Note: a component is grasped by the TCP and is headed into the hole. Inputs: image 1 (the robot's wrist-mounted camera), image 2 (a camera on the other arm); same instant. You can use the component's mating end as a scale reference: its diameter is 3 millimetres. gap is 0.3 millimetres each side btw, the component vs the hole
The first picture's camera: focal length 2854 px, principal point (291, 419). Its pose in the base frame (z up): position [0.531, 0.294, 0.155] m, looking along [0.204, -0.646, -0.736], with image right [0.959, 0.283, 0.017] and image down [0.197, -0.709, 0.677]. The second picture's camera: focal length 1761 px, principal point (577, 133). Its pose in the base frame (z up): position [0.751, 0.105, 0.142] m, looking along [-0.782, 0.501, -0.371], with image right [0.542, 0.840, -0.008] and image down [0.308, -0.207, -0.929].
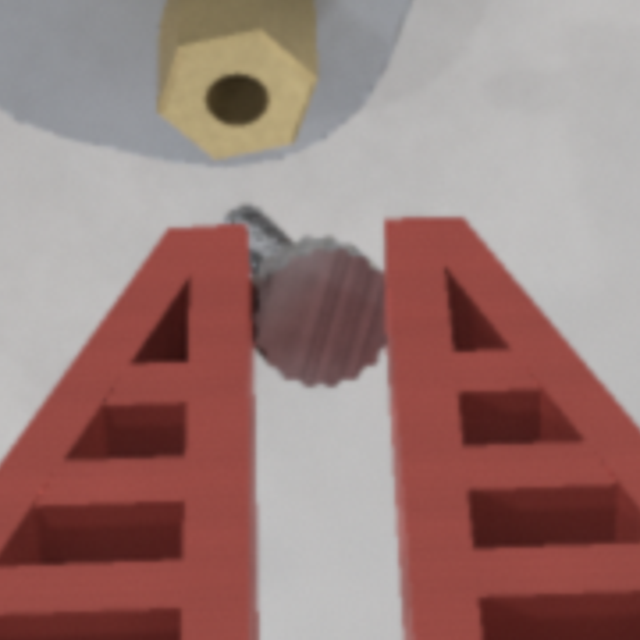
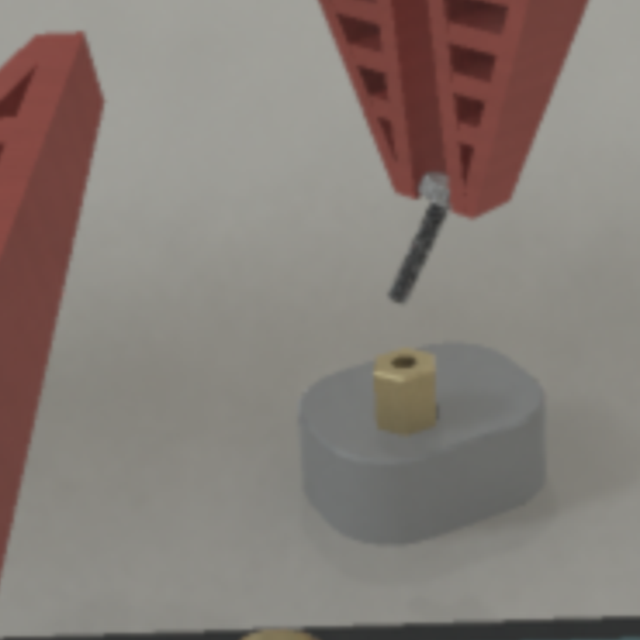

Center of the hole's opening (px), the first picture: (237, 100)
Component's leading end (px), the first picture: (245, 229)
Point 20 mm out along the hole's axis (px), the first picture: (238, 329)
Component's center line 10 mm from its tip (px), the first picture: (287, 277)
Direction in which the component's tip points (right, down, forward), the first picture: [-0.23, -0.30, 0.92]
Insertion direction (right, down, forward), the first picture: [-0.02, -0.68, 0.74]
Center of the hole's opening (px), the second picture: (404, 362)
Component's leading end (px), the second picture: (396, 299)
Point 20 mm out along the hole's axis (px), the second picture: (397, 231)
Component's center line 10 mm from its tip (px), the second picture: (426, 235)
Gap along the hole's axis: 10.3 mm
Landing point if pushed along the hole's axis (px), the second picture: (400, 366)
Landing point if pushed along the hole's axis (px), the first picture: (244, 116)
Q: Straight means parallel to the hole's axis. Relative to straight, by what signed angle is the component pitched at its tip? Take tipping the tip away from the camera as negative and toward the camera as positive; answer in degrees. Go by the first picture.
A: -24°
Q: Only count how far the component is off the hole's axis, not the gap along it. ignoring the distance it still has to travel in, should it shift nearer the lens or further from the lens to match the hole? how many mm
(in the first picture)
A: nearer the lens, 1.2 mm
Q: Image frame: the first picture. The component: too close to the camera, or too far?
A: Too far
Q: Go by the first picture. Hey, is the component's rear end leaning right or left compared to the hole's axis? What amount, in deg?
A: 12° right
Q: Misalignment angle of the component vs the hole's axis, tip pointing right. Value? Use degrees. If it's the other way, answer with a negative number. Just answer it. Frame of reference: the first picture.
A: -12
